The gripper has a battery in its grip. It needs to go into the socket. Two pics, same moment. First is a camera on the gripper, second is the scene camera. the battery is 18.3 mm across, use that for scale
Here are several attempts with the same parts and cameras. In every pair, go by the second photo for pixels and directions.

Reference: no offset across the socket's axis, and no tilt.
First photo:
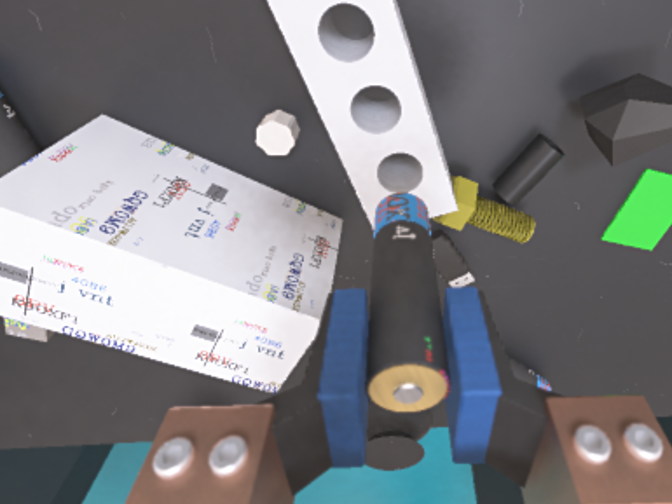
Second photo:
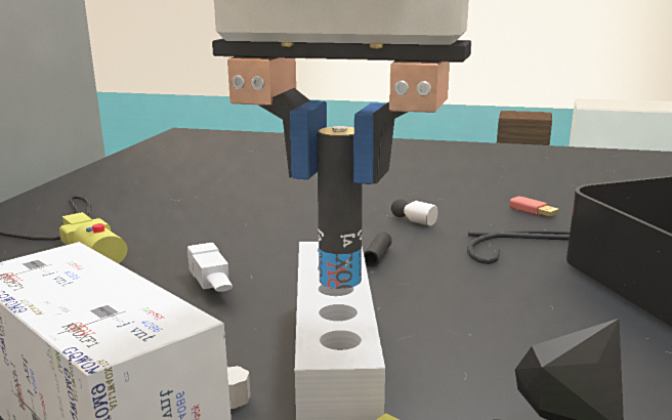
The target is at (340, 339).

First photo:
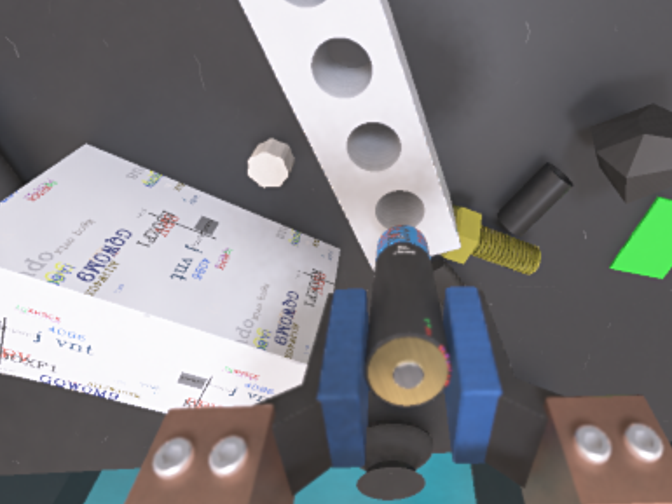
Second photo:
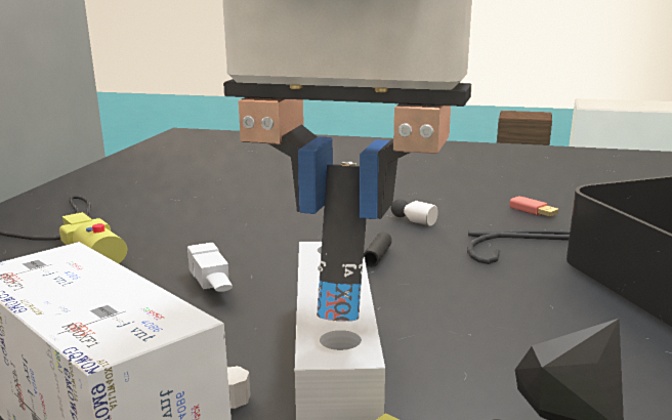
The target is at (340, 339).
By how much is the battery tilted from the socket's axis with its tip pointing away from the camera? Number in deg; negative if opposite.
-16

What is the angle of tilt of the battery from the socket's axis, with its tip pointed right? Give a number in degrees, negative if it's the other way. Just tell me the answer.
-4
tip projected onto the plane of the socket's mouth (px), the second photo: (337, 346)
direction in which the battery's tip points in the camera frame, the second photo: [-0.07, 0.99, 0.12]

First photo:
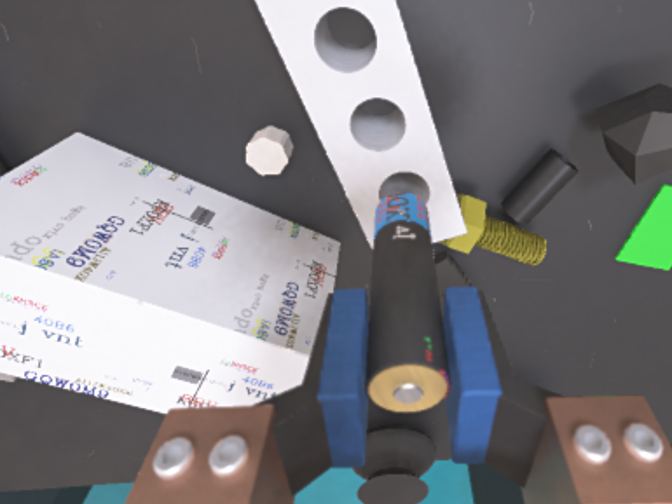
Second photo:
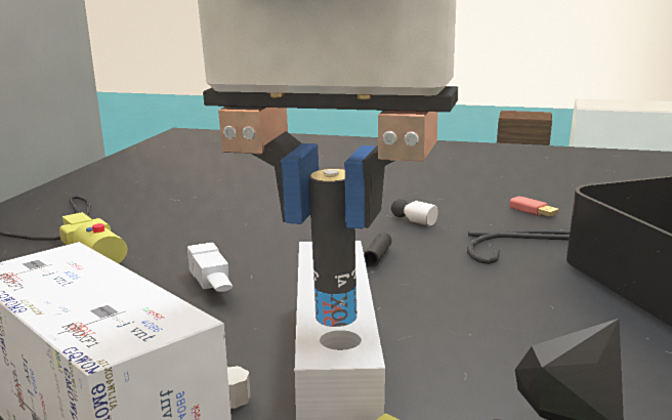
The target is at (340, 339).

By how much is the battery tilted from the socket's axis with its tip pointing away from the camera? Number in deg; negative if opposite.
+2

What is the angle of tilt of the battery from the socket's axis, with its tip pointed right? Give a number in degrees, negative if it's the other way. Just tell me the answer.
+2
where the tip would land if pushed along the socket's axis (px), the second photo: (336, 340)
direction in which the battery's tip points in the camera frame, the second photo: [0.04, 0.91, 0.41]

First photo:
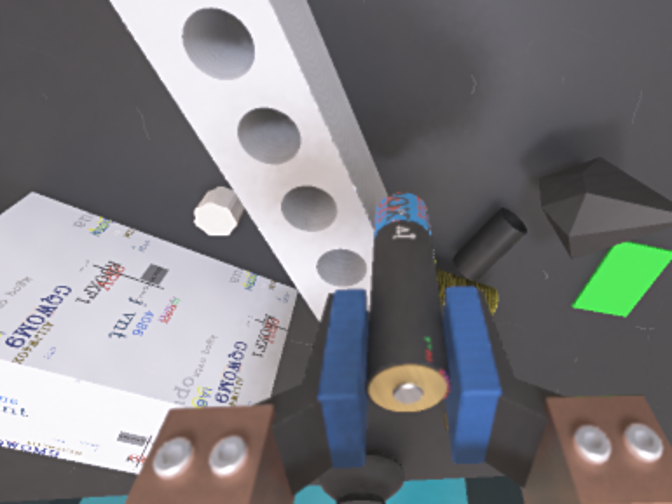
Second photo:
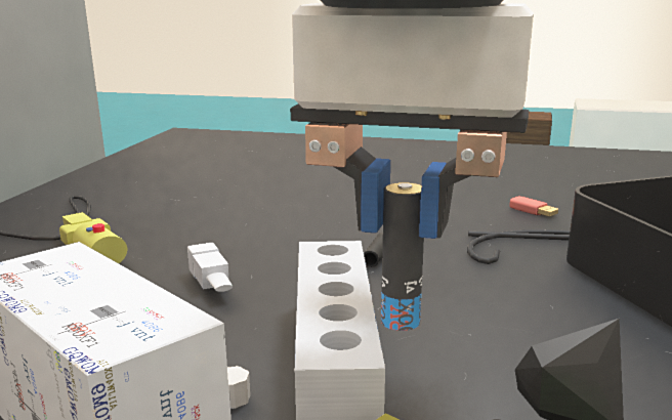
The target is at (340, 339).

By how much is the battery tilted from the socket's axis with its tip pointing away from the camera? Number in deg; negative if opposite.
0

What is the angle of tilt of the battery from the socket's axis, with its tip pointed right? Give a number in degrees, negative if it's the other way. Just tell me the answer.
0
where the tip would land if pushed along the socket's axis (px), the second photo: (400, 322)
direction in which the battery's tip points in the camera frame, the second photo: [0.01, 0.92, 0.39]

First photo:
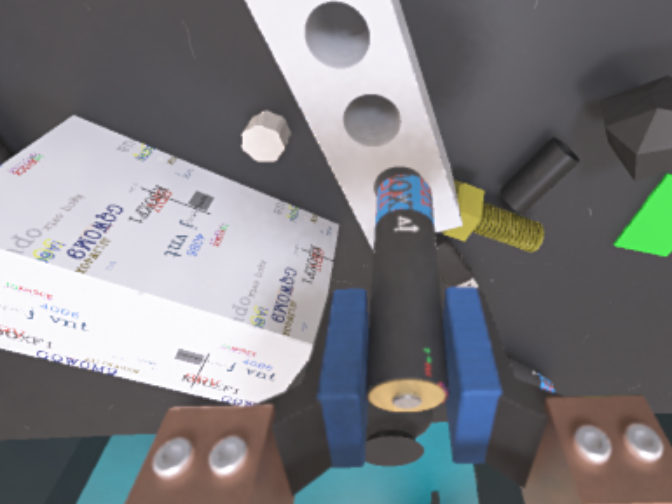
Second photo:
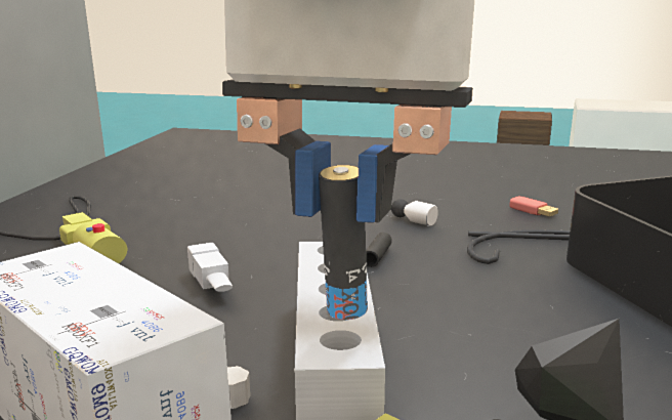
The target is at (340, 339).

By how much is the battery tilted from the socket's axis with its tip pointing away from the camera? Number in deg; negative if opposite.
+6

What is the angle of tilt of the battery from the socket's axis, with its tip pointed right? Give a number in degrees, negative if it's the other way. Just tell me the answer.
+2
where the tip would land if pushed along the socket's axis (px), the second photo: (347, 334)
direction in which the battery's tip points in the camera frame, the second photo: [0.05, 0.88, 0.48]

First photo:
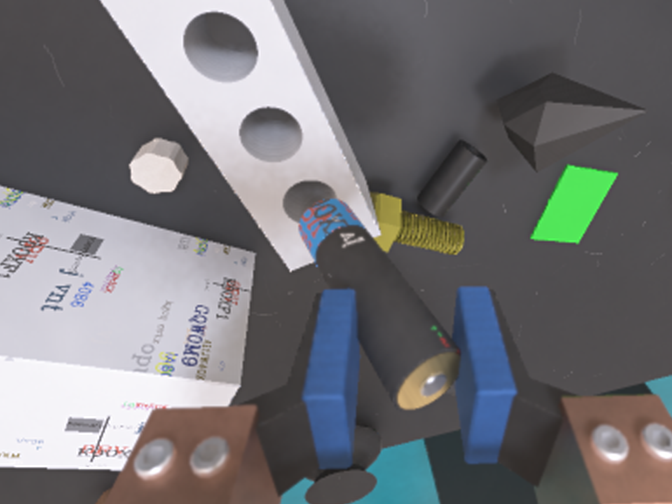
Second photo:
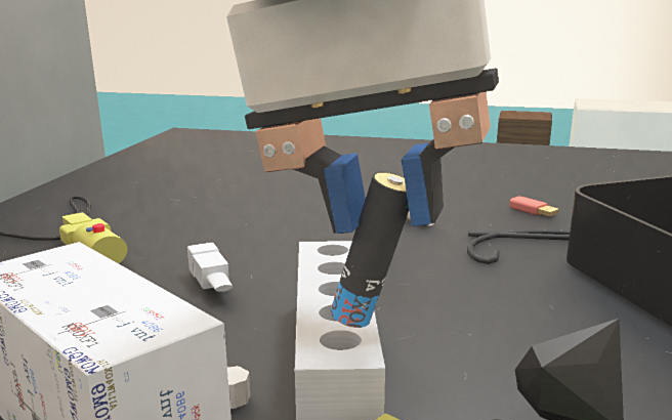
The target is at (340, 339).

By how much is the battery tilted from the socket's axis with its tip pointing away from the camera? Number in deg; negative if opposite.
+5

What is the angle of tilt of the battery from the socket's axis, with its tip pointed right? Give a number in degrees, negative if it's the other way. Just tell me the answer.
-16
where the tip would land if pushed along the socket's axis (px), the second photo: (349, 341)
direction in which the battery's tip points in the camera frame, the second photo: [-0.26, 0.85, 0.46]
